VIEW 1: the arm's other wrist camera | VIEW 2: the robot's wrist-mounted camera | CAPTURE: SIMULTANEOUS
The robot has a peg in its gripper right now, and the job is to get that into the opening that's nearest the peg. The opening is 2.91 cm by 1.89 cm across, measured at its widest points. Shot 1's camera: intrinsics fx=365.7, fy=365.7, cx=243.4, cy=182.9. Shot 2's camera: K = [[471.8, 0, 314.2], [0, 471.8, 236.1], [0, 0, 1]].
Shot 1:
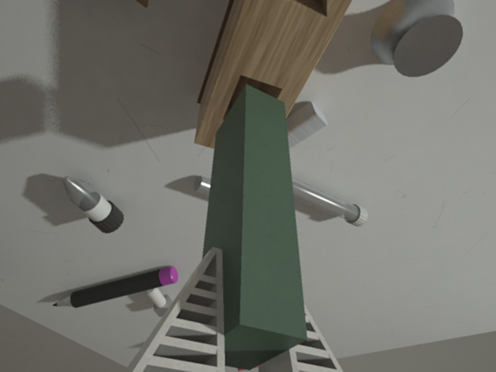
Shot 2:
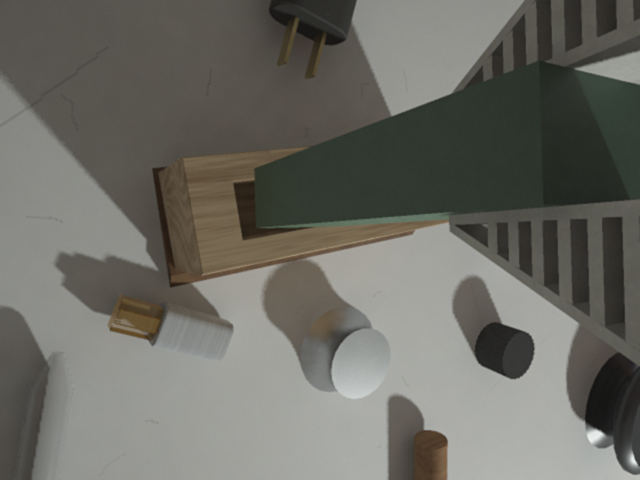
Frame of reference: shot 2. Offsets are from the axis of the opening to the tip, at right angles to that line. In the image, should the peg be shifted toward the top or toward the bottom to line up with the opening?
Toward the bottom
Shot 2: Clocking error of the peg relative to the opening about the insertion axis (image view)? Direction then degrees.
CW 8.1 deg
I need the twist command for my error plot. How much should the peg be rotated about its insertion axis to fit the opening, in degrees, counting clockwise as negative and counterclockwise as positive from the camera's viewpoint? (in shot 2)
8.1°
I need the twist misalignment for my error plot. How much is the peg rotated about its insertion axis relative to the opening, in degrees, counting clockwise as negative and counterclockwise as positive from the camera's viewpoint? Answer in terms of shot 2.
-8.1°
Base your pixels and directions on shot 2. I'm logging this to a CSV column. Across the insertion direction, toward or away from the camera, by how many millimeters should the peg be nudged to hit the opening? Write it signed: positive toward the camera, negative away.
1.9
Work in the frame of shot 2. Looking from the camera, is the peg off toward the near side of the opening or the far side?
Far side
